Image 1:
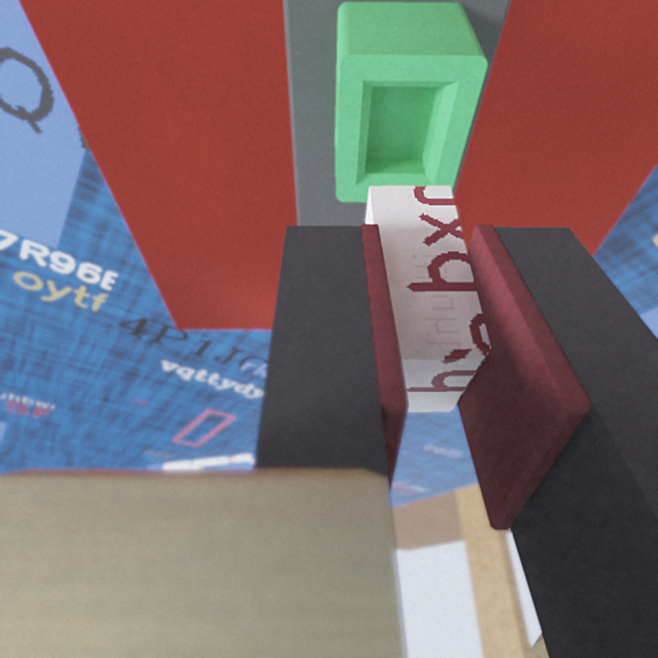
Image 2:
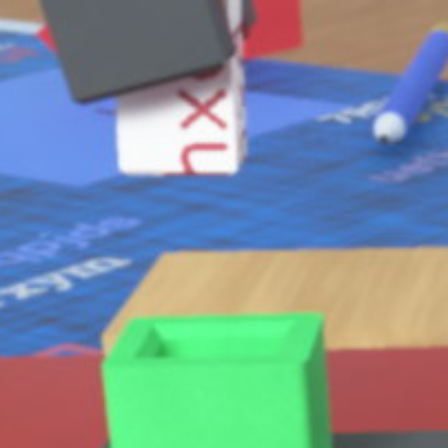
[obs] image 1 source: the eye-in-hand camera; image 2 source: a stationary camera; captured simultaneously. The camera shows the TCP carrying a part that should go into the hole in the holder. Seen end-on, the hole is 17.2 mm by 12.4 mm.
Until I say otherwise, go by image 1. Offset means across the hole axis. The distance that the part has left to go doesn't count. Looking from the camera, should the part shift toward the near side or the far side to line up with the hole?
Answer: Far side
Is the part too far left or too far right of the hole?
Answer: left
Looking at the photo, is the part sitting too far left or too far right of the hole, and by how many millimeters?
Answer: Too far left, 2 mm
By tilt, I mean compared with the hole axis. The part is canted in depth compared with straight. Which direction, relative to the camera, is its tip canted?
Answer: Toward the camera
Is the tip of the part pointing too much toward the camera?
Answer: Yes
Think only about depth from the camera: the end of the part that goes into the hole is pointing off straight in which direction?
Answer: Toward the camera
